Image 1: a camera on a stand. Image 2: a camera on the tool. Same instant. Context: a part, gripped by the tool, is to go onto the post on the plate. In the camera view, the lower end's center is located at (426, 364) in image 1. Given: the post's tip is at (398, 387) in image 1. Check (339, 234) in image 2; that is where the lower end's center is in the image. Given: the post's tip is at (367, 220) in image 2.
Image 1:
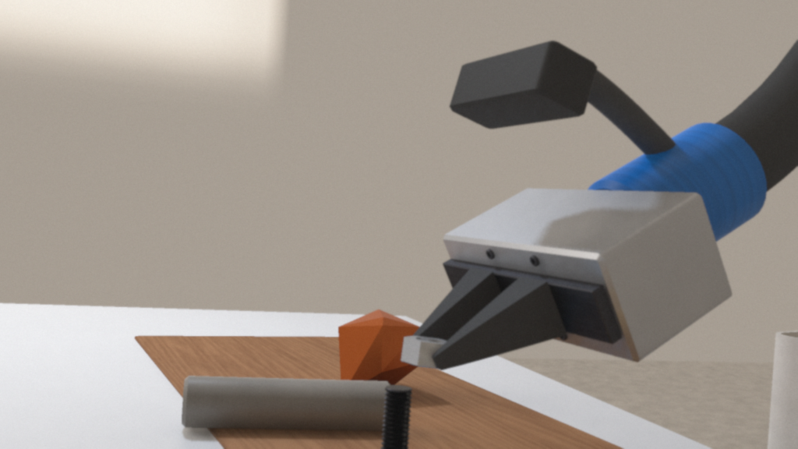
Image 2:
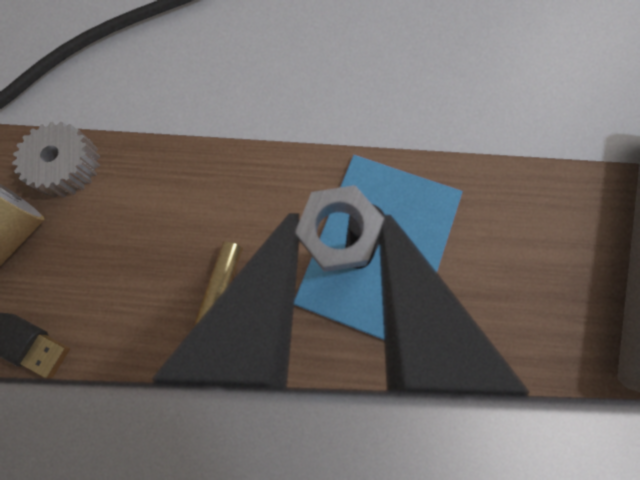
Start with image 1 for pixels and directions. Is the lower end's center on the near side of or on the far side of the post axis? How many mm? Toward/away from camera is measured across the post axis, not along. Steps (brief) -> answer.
Image 1: lower end at (426, 364), post at (398, 387)
Image 2: lower end at (339, 234), post at (367, 220)
Let g be the gap along the axis, d the offset away from image 1's camera, and s the offset to the right in image 1
s ≈ 11.1 mm
In image 1 it looks 10.3 mm out along the axis: 0.98 g + 0.19 d = 10.3
In image 2 it looks -6.6 mm across the axis (right is positive): 0.97 d - 0.26 s = -6.6
Solving: g = 11.3 mm, d = -3.8 mm
Final answer: Near side, 3.8 mm
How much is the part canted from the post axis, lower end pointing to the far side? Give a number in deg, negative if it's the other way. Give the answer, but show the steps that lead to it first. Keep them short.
If it were straight, the part would be seen about 80° from end-on
It's seen about 83° from end-on
Its upper end leans 83 - 80 = 3° to the far side, so its lower end points to the near side
Final answer: -3
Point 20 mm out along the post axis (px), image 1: (401, 340)
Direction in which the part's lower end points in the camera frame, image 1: [-0.14, 0.99, -0.02]
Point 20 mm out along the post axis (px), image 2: (374, 195)
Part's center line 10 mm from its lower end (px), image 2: (339, 225)
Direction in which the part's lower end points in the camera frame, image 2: [0.03, 0.20, 0.98]
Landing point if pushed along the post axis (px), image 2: (338, 245)
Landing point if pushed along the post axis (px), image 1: (425, 391)
